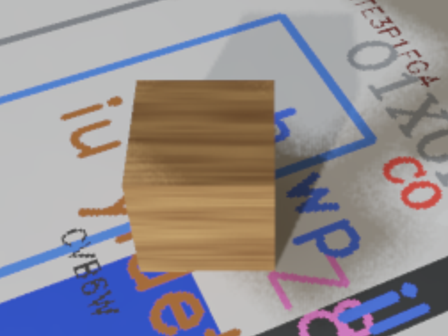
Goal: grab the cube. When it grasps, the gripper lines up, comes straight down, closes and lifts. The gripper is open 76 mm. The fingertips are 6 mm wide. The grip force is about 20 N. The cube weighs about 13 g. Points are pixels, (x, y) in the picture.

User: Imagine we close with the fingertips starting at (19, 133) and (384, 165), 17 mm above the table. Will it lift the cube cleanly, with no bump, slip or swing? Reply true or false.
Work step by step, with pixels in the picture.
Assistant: Way in: clear.
The fingers overlap it by 11 mm from their tips.
Width at the pads: 28 mm
Once gripped, the pads press on it about 5° from head-on.
Weight: about 13 g
Center of mass: (206, 176), 5 mm horizontally from the middle of where it's gripped
The pads can hold that.
Answer: true
